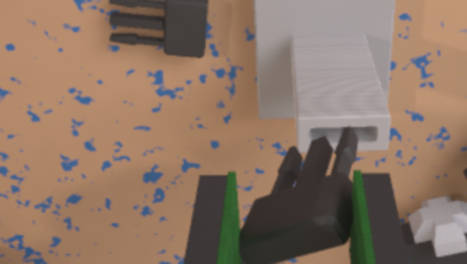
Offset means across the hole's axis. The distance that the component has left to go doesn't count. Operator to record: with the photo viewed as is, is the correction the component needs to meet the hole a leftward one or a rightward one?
Rightward
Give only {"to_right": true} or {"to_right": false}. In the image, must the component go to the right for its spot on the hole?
{"to_right": true}
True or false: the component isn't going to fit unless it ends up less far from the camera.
False
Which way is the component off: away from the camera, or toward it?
toward
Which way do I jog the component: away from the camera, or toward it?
away
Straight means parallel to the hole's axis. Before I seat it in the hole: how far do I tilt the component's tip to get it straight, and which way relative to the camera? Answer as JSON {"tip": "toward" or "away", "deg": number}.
{"tip": "toward", "deg": 3}
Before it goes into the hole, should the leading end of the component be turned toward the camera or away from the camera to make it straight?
toward
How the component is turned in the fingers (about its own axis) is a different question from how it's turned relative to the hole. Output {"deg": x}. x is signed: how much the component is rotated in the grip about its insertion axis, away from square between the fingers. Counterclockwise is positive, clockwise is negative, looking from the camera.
{"deg": 29}
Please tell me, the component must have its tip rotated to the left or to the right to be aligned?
To the left.
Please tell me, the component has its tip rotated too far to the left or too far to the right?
Too far to the right.
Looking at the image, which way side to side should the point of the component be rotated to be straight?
Left
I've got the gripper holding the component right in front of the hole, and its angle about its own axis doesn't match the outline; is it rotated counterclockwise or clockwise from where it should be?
It's rotated 29° counterclockwise from where it should be.
